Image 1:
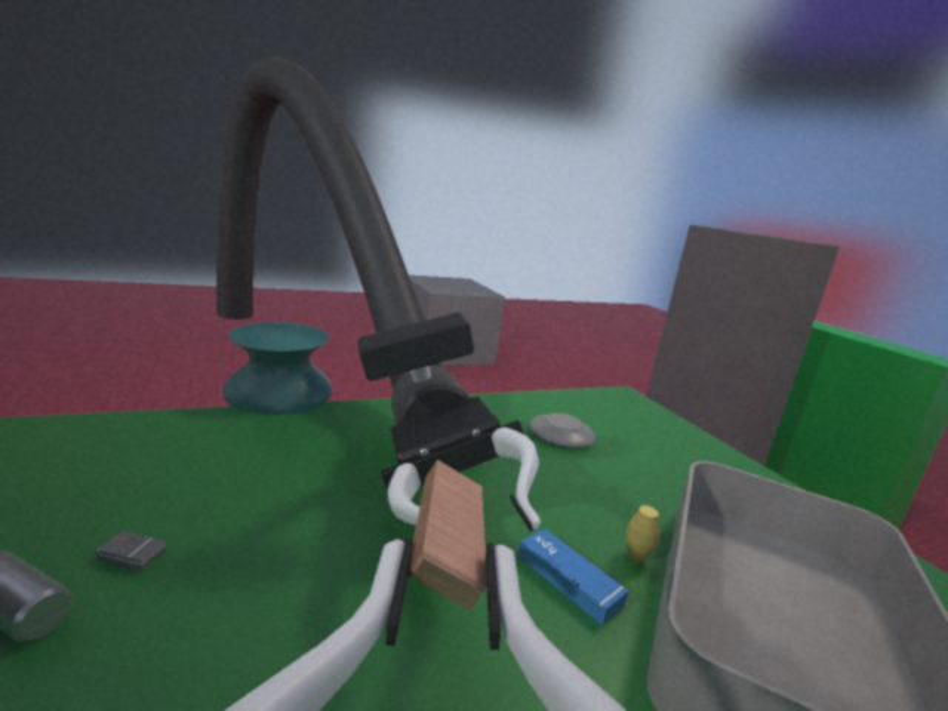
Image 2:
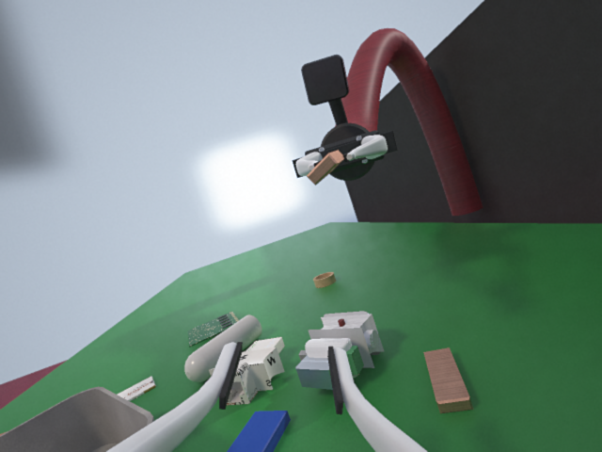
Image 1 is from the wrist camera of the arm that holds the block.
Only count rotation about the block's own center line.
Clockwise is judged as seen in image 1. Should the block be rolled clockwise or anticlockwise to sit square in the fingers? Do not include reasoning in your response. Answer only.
Anticlockwise
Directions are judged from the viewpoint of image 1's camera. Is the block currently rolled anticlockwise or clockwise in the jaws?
Clockwise
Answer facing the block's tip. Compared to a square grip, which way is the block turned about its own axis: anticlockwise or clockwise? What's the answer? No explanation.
Anticlockwise
